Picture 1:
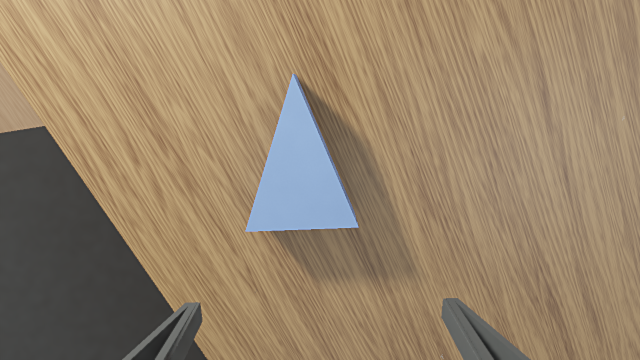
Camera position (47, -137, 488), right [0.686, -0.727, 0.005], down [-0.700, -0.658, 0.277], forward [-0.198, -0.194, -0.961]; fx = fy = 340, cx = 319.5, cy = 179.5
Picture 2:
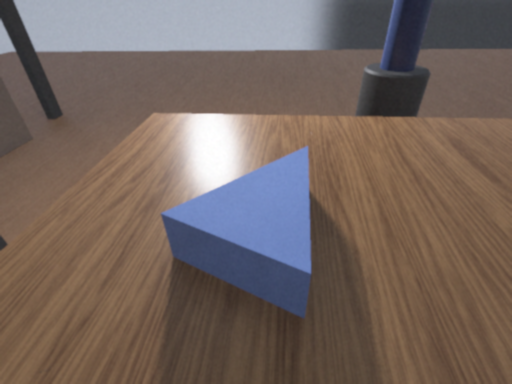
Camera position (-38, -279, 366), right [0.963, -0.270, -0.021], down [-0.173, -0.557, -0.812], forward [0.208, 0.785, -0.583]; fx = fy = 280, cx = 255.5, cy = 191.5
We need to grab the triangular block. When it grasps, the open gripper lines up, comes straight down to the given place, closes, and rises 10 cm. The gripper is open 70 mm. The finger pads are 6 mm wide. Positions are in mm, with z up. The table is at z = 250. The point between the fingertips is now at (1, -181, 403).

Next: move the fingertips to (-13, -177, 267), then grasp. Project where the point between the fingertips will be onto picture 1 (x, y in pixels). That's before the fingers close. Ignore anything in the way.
(301, 191)

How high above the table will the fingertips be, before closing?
17 mm

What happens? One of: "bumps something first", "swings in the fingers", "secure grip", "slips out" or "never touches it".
secure grip
